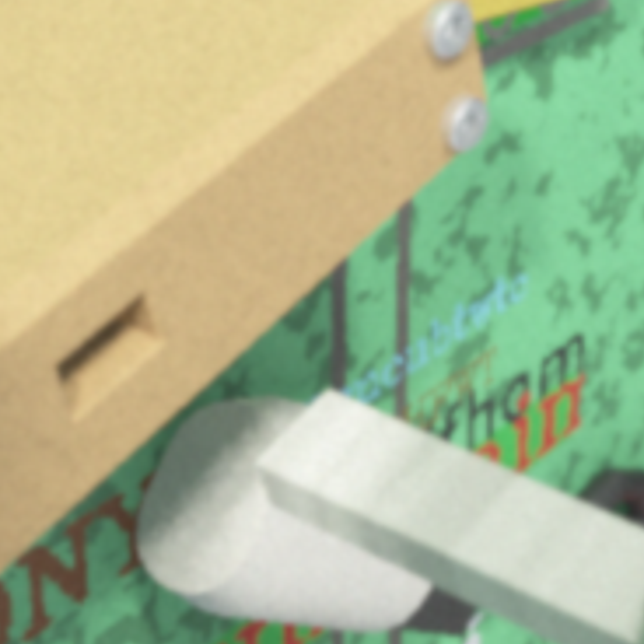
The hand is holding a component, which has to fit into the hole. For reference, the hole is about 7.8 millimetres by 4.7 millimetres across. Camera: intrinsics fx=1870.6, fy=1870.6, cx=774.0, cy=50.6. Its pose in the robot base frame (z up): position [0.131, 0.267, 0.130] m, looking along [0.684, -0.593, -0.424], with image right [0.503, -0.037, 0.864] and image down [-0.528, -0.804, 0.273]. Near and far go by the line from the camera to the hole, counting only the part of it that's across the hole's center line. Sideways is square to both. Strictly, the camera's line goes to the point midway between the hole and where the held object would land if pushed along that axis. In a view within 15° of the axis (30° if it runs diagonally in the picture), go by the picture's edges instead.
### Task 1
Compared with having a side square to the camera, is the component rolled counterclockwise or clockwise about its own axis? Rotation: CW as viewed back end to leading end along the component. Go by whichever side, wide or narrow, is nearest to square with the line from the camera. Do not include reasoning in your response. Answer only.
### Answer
Clockwise
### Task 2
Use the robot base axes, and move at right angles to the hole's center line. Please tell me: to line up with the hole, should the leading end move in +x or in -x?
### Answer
-x
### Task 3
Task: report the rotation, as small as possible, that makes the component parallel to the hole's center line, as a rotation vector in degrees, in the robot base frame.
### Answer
[1, 0, 0]
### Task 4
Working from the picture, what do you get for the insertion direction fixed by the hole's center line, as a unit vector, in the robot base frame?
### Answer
[0.00, 0.00, -1.00]
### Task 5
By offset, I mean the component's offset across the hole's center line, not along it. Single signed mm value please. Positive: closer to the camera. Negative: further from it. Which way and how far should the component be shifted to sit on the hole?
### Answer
6
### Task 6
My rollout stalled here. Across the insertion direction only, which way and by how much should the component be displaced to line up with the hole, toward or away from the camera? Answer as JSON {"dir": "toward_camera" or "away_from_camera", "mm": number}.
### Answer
{"dir": "toward_camera", "mm": 6}
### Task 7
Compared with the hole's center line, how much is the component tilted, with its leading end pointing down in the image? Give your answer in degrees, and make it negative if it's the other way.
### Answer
1
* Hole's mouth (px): [112, 354]
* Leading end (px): [295, 445]
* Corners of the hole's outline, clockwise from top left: [58, 367], [146, 292], [162, 341], [76, 416]
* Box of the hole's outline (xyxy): [58, 292, 162, 416]
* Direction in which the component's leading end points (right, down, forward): [-0.87, -0.26, 0.43]
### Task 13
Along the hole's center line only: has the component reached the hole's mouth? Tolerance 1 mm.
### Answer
No
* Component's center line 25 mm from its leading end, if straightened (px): [604, 593]
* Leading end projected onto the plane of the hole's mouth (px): [161, 381]
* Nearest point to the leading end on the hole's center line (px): [249, 419]
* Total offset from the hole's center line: 6 mm
